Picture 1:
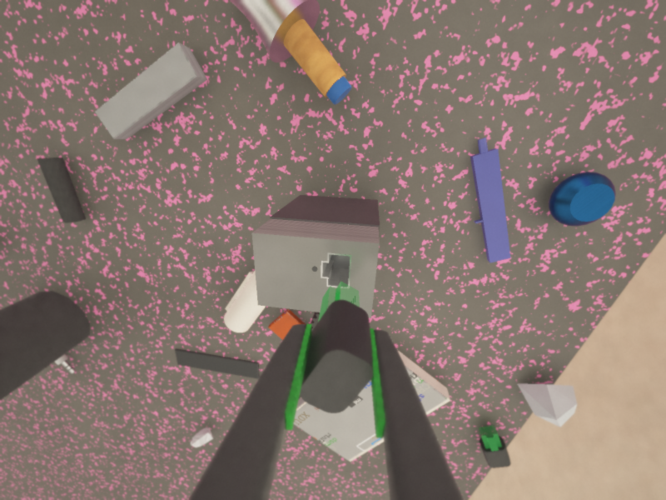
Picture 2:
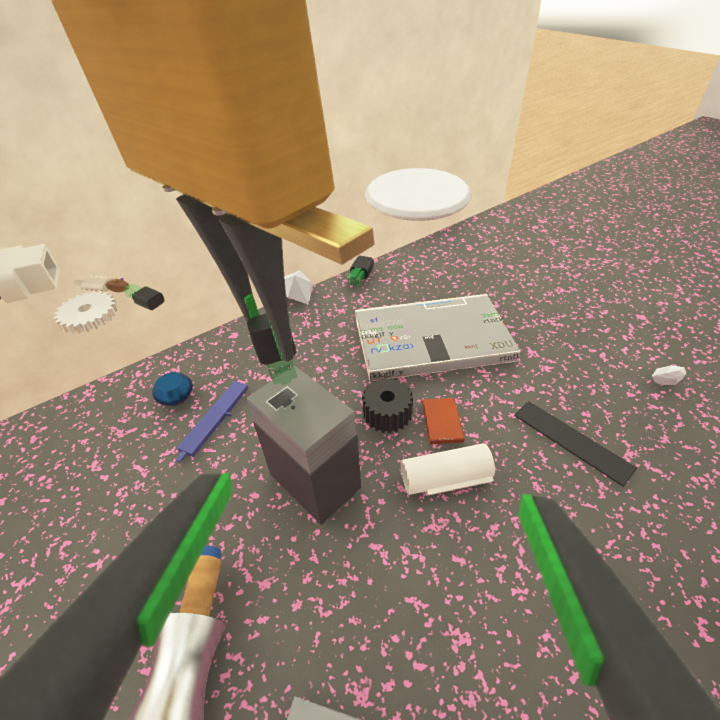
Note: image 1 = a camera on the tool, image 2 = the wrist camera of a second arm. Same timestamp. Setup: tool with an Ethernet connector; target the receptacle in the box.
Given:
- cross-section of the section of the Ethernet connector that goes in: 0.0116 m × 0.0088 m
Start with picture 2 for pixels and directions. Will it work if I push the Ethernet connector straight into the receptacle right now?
Not yet. Swing the Ethernet connector's back end 4° right and 3° toward the camera, pivoting on its tip. Twist it 28° counterclockwise, as seen from its back end. Move the Ethernet connector 4 mm left and 4 mm toward the camera. Then push it straight in.
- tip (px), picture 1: (340, 298)
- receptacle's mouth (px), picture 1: (338, 271)
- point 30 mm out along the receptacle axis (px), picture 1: (324, 323)
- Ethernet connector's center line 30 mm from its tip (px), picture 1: (336, 367)
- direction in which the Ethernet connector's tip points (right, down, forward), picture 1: [0.06, -0.35, 0.94]
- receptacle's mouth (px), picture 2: (281, 398)
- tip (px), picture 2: (284, 376)
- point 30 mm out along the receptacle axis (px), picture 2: (271, 354)
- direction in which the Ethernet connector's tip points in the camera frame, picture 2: [0.11, 0.74, 0.67]
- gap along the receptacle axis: 10 mm
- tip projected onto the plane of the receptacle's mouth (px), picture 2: (287, 390)
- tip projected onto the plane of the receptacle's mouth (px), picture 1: (343, 284)
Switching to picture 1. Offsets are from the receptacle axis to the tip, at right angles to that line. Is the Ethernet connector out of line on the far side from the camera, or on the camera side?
On the far side from the camera, 5 mm.
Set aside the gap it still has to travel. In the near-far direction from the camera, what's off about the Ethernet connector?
It's too far from the camera.
